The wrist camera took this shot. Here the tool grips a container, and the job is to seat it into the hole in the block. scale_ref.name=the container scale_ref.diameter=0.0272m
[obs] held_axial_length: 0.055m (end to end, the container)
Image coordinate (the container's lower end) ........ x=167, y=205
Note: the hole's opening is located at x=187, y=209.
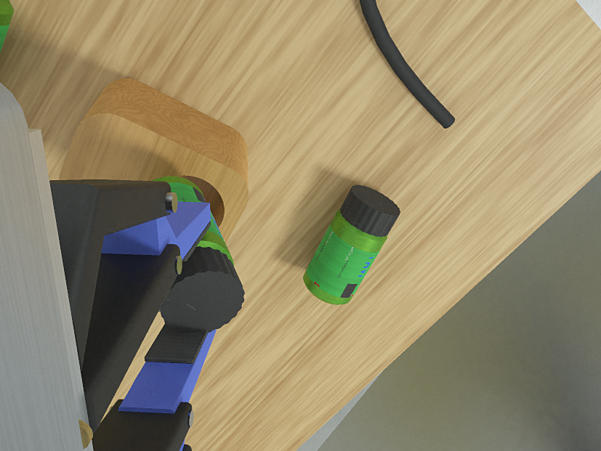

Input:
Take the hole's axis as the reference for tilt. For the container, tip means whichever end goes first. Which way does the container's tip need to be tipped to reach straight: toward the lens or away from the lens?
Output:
Away from the lens, by 3°.

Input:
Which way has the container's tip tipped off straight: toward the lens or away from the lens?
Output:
Toward the lens, by 3°.

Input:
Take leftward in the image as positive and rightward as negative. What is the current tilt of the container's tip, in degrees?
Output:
18°

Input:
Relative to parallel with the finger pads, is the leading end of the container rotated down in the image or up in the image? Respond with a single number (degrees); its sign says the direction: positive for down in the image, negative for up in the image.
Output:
-18

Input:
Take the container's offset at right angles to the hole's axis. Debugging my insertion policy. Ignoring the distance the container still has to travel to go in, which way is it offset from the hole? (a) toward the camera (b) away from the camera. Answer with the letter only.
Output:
a

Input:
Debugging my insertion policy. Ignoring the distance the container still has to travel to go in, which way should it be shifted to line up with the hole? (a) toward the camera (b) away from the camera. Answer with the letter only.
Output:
b
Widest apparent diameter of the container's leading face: 64 px
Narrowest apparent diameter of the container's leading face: 52 px
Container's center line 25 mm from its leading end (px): x=182, y=246
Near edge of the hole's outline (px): x=194, y=176
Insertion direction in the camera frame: [-0.10, -0.55, 0.83]
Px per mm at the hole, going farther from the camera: 2.3
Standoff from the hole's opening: 10.6 mm
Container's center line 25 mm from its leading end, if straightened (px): x=159, y=239
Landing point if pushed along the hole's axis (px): x=170, y=193
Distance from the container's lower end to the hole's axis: 9.2 mm
